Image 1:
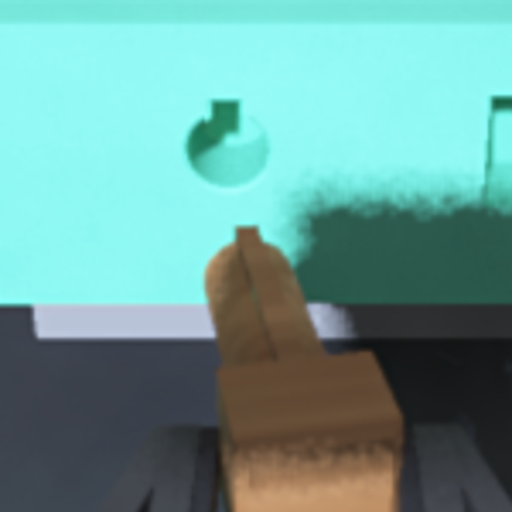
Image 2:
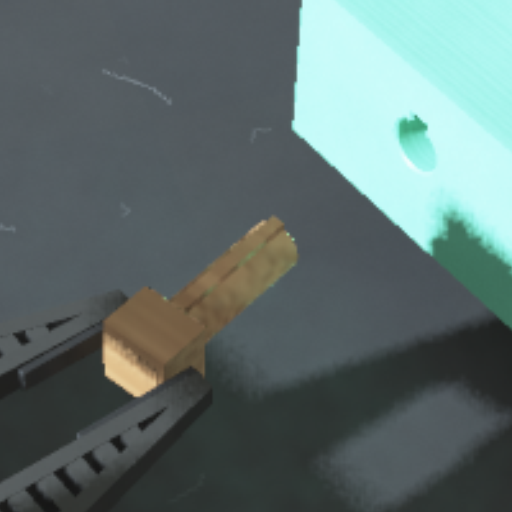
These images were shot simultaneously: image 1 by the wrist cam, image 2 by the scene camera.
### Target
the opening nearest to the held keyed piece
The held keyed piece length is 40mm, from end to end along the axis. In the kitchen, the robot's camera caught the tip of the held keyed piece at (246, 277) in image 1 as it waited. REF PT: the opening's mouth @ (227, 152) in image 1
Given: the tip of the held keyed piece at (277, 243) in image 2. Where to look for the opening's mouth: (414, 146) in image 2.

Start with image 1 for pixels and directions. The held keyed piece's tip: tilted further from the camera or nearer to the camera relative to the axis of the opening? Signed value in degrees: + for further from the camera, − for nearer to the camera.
2
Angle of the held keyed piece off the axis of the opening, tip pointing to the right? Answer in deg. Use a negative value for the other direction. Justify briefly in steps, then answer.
Tip at (246, 277)
30 mm back along its center line: (297, 433)
If it were straight, that would be at (232, 439)
The difference has a component of 64.0 px to the right
At about 10.97 px/mm, that's 64.0 / 10.97 = 5.8 mm
Its rear end leans asin(5.8 / 30) = 11° that way, so its tip points to the left
Final answer: -11
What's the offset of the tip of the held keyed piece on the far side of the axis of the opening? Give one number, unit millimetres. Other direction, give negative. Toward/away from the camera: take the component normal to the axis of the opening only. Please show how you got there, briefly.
Image 1: tip at (246, 277), opening at (227, 152)
Image 2: tip at (277, 243), opening at (414, 146)
Let g be the gap along the axis, d the offset away from image 1's camera, and s the offset to the right in image 1
s ≈ 4.2 mm
In image 1 it looks 13.5 mm out along the axis: 0.41 g + 0.91 d - 0.03 s = 13.5
In image 2 it looks 30.7 mm out along the axis: 0.86 g + 0.46 d - 0.23 s = 30.7
Solving: g = 38.0 mm, d = -2.1 mm
Final answer: -2.1
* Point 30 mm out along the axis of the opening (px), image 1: (213, 254)
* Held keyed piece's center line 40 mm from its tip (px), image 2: (131, 370)
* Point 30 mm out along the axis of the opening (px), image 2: (295, 215)
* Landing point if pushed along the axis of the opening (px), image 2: (430, 154)
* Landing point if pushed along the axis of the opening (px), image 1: (258, 143)
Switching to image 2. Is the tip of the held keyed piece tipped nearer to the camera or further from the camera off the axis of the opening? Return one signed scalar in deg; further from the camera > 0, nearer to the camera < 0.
7
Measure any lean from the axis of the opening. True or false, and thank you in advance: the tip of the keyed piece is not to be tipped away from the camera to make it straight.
True
